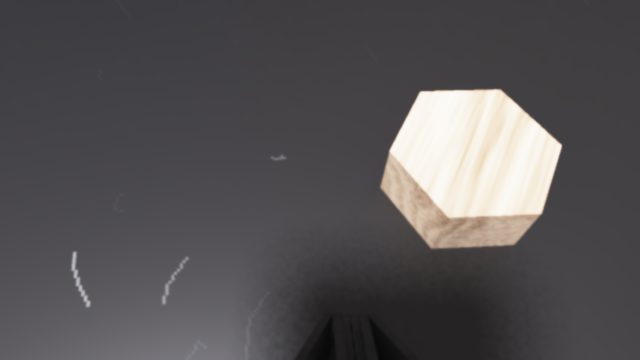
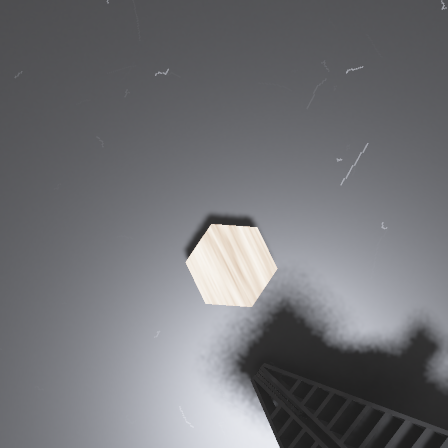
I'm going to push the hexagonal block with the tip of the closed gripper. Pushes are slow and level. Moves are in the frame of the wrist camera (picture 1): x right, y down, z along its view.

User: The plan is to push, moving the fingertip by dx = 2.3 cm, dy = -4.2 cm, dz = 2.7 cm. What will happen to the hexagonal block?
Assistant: It slides, and turns clockwise by about 20° (seen from above).
